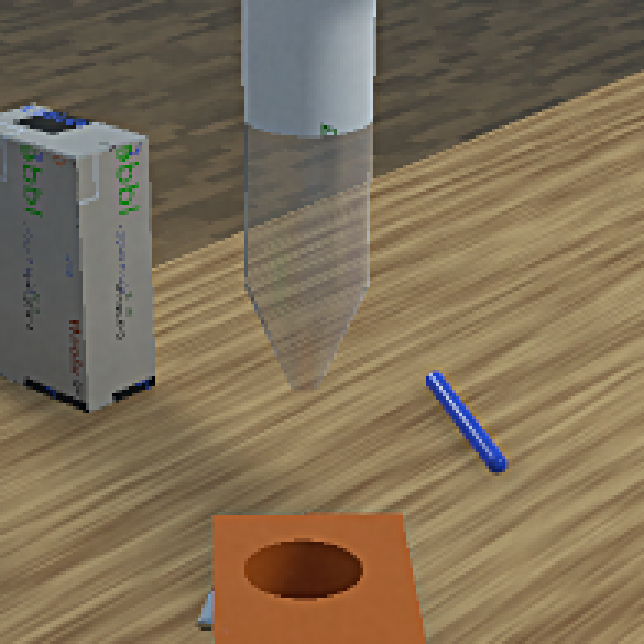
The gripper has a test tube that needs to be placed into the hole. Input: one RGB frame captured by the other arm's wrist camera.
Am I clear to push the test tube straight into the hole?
Yes. It's lined up and straight, so slide it straight in.
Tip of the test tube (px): (304, 384)
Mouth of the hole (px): (303, 569)
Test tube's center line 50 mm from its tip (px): (308, 80)
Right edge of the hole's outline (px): (363, 569)
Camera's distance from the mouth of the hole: 33.6 cm
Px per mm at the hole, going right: 6.0
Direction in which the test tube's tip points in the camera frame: [0.01, 0.90, 0.44]
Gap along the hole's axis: 34 mm
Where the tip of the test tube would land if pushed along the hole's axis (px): (304, 568)
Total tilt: 1°
